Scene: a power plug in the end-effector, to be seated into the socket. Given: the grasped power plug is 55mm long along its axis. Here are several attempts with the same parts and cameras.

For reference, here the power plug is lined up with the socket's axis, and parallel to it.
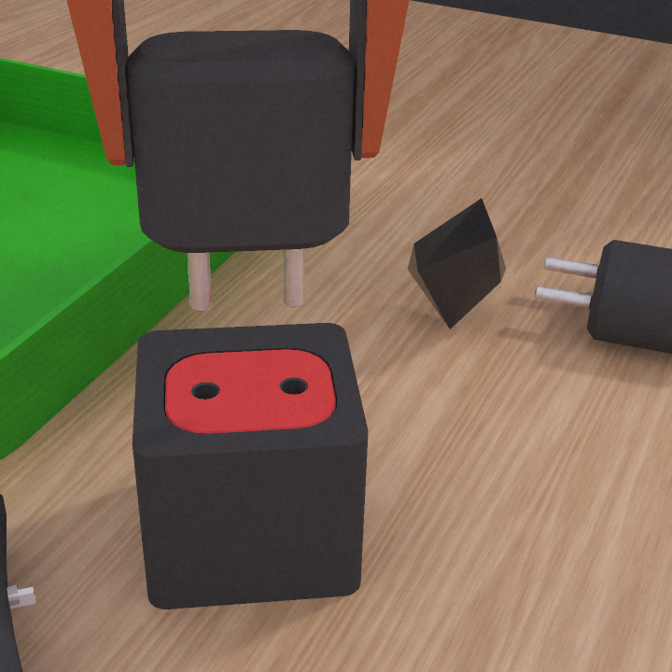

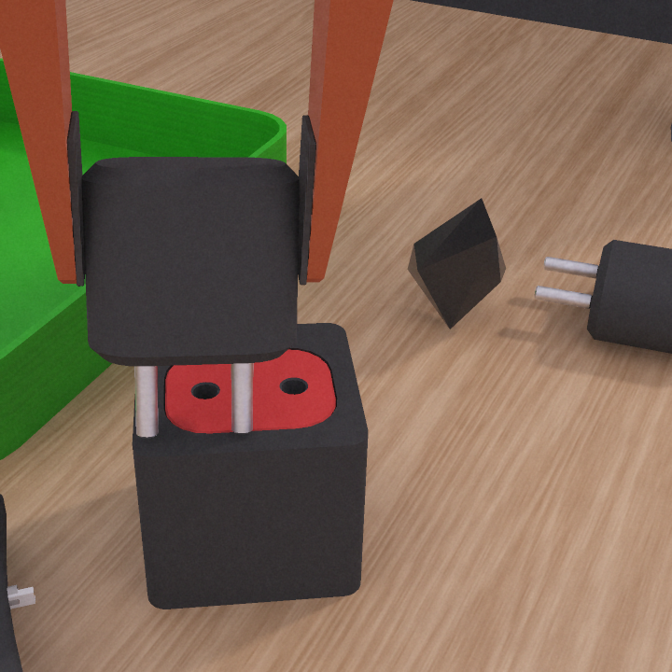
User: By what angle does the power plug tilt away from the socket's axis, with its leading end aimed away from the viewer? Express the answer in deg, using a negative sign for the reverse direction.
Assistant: -17
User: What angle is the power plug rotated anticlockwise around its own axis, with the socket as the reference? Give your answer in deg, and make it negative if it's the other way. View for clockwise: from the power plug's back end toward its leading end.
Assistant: 3
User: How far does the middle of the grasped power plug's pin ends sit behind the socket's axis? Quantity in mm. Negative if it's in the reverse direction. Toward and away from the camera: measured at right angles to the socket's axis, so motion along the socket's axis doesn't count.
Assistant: -16
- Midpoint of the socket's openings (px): (249, 388)
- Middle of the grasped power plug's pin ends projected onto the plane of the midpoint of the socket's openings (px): (195, 437)

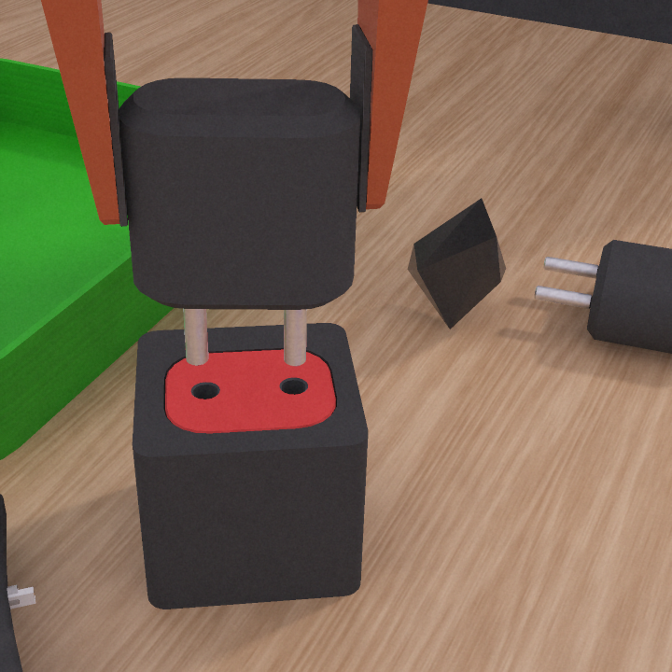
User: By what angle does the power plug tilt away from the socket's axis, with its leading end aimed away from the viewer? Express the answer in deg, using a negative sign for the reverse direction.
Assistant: 0
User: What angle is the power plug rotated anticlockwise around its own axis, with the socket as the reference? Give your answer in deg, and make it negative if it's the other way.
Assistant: -5
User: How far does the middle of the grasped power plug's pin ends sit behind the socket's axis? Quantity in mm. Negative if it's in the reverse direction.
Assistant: -15
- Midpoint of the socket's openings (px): (249, 388)
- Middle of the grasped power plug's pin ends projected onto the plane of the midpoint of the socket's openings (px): (248, 432)

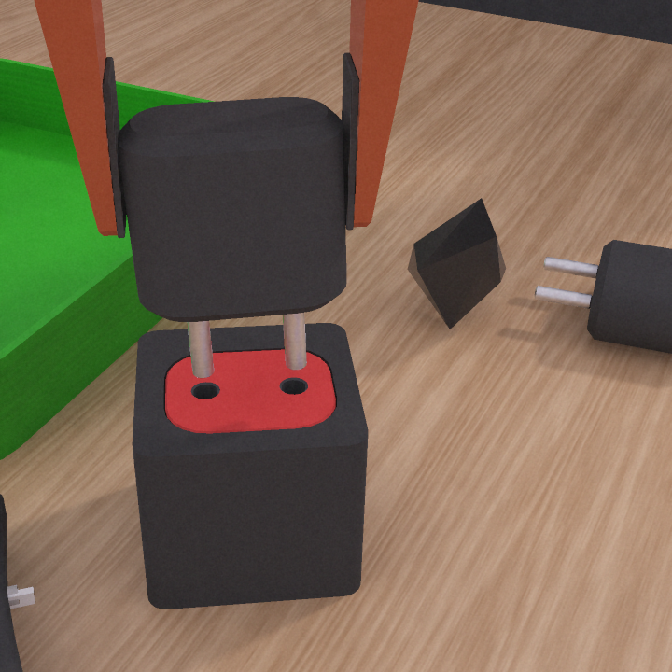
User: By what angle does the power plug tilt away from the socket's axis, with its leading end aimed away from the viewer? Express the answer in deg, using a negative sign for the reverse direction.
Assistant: -2
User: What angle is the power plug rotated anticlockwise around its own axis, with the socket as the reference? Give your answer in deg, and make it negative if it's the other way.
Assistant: 0
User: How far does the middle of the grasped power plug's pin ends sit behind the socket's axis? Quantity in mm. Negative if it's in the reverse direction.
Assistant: -8
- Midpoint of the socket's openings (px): (249, 388)
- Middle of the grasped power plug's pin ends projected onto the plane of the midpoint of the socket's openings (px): (251, 409)

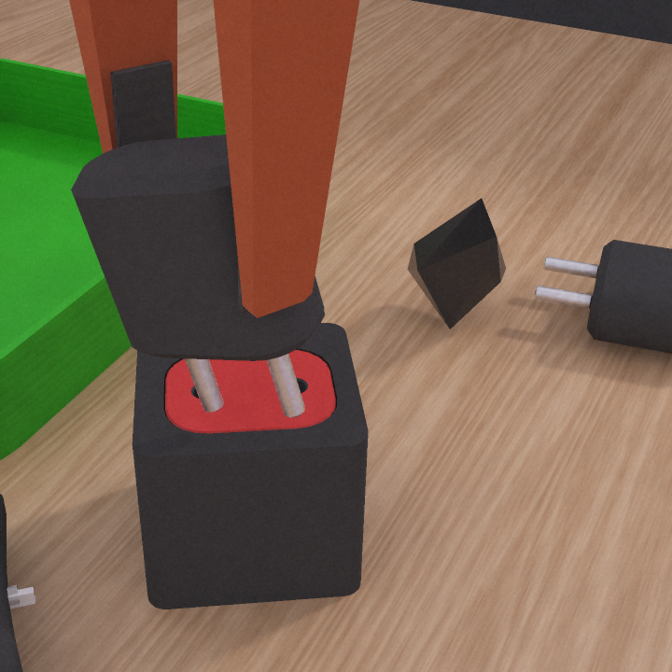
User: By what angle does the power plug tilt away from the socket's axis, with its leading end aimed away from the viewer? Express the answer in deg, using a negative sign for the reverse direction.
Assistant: -6
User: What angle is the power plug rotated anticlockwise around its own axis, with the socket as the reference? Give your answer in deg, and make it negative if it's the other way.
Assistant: -32
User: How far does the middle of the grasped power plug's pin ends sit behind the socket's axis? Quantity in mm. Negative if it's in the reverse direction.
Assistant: -18
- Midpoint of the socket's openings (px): (249, 388)
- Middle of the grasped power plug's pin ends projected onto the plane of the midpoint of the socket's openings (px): (254, 441)

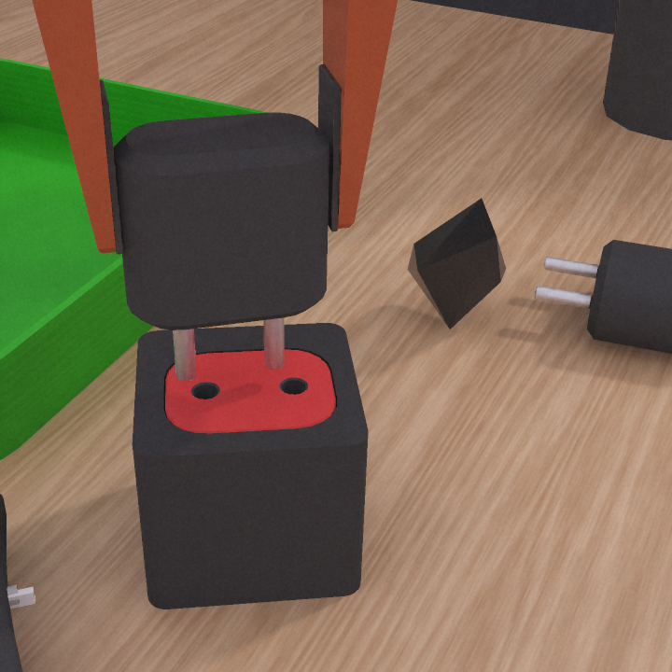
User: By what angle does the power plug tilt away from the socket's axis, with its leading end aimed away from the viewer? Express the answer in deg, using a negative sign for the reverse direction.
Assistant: 0
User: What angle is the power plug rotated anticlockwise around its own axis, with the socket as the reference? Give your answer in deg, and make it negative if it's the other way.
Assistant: 8
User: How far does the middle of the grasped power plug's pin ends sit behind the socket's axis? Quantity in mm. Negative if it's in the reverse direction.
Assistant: 1
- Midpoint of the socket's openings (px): (249, 388)
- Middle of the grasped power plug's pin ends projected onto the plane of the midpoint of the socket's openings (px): (231, 386)
